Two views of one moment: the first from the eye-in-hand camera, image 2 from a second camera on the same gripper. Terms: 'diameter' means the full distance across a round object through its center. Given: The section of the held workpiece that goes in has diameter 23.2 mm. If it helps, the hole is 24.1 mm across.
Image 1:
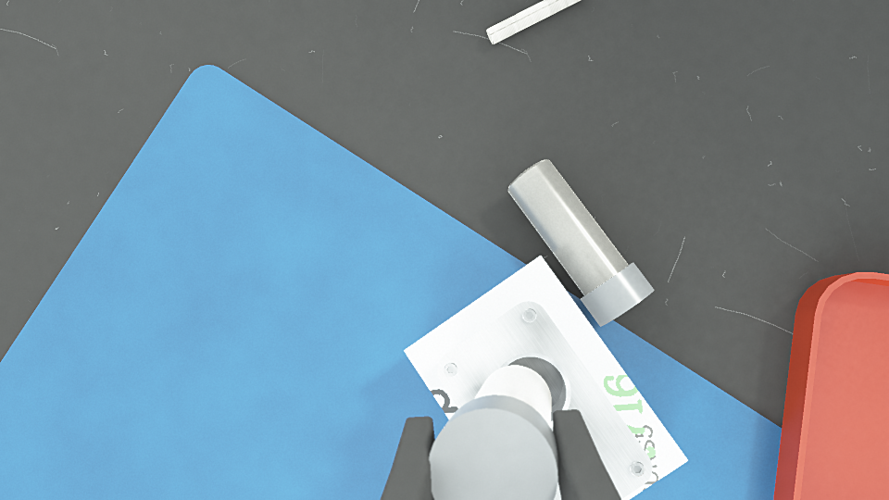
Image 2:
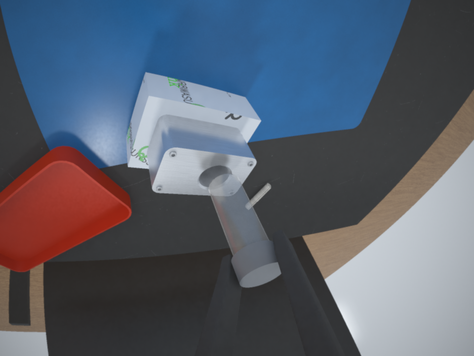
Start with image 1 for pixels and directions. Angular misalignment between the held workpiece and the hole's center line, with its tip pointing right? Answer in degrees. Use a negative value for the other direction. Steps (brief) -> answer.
Tip at (515, 400)
50 mm back along its center line: (501, 442)
If it were straight, that would be at (510, 425)
The difference has a component of 8.5 px left
At about 4.01 px/mm, that's 8.5 / 4.01 = 2.1 mm
Its tail end leans asin(2.1 / 50) = 2° that way, so its tip points right
=> 2
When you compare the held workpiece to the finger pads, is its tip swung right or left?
right
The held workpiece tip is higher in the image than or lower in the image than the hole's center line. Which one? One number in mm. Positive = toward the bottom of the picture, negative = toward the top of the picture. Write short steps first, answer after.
Tip at (515, 400), hole at (531, 392)
Gap along the axis ≈ 10.8 mm
Pushed straight in, it lands at (516, 396)
Its miss has a component of 4.2 px toward the bottom of the picture
Scale that way ≈ 2.95 px/mm
Offset = 4.2 / 2.95 = 1.4 mm
=> 1.4
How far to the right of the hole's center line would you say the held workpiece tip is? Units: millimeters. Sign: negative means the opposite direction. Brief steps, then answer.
Tip at (515, 400), hole at (531, 392)
Gap along the axis ≈ 10.8 mm
Pushed straight in, it lands at (516, 396)
Its miss has a component of 14.4 px left
Scale that way ≈ 2.93 px/mm
Offset = 14.4 / 2.93 = 4.9 mm
=> -4.9
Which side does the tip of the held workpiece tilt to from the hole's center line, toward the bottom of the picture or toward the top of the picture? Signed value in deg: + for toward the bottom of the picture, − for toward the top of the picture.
-5
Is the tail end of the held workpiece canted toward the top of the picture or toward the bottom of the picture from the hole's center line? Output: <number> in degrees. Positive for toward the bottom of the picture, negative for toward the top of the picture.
5
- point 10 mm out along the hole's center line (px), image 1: (530, 395)
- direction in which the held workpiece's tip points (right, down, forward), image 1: [0.18, 0.01, 0.98]
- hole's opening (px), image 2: (215, 178)
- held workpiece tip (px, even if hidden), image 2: (223, 184)
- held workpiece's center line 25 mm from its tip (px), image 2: (235, 211)
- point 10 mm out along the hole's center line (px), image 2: (218, 188)
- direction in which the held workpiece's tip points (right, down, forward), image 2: [-0.32, -0.67, 0.67]
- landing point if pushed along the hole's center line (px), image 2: (219, 173)
